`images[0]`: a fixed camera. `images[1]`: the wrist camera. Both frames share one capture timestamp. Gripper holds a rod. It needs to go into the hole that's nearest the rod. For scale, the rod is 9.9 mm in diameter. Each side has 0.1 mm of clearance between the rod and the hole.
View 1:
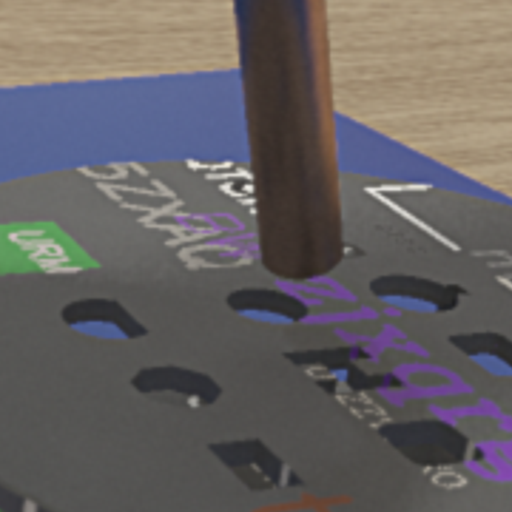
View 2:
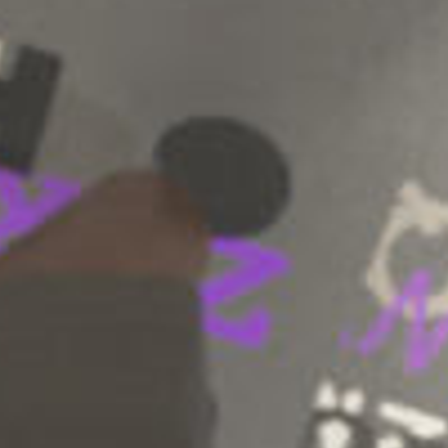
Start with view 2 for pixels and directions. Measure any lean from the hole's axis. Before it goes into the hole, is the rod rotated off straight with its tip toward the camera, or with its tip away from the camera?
It's rotated with its tip away from the camera.
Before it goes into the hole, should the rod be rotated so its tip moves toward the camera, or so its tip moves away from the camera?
It should be rotated so its tip moves toward the camera.
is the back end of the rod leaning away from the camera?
no
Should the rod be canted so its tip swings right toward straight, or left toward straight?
Left
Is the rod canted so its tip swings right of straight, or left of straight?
Right
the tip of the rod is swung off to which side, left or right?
right
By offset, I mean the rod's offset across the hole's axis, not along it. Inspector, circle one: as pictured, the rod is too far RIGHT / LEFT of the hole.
Left
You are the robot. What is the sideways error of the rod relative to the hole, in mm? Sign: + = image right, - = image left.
-3.7 mm
